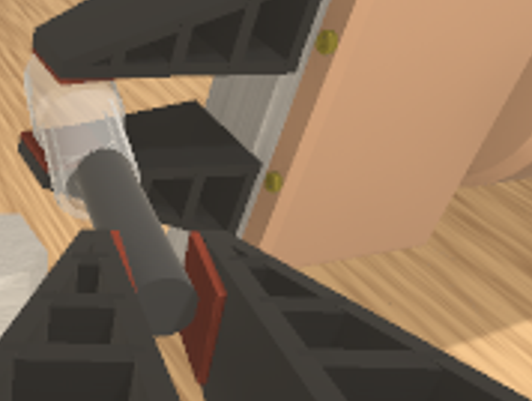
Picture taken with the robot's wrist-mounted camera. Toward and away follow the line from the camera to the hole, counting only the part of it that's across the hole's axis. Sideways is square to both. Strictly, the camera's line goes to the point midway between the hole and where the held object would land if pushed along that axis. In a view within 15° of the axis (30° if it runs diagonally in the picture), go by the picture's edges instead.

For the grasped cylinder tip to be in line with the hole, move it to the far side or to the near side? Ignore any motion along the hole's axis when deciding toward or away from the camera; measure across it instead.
Far side
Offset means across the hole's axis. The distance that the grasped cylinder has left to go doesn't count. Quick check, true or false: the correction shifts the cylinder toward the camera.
False
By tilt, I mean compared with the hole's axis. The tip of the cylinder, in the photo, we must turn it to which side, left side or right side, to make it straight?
right
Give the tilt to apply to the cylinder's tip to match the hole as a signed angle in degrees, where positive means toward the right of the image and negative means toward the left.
+3°
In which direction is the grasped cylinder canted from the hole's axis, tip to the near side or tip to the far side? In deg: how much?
Far side, 9°
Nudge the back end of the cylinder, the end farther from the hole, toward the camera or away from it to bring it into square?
Away from it
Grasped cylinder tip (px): (102, 173)
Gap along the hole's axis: 2.8 mm
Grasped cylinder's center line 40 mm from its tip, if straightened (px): (149, 331)
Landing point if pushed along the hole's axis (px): (99, 164)
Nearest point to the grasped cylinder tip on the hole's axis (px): (99, 196)
